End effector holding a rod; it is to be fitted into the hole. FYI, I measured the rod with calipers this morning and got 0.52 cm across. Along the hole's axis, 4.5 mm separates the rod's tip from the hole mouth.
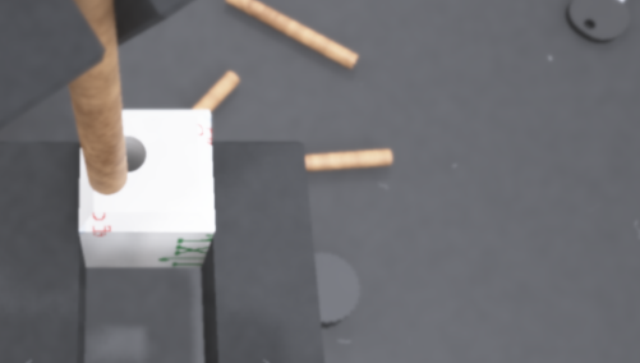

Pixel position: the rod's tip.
(107, 176)
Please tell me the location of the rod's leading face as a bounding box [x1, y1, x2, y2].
[87, 158, 127, 195]
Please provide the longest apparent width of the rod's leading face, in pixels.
40 px
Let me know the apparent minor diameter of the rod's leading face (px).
37 px
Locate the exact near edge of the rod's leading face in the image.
(108, 195)
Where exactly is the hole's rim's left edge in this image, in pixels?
(106, 154)
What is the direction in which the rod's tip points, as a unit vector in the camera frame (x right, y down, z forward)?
[0.03, 0.40, 0.92]
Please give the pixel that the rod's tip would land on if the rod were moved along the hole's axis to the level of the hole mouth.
(108, 187)
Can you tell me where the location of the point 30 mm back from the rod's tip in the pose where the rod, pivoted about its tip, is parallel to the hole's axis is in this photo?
(101, 72)
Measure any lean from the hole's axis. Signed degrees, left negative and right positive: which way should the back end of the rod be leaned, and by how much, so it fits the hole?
+2°
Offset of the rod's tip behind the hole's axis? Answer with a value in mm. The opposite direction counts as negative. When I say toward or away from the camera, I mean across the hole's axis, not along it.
-5
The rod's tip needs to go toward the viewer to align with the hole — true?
no
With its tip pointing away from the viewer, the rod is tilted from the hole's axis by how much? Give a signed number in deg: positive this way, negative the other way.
-3
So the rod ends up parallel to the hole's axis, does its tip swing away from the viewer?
yes
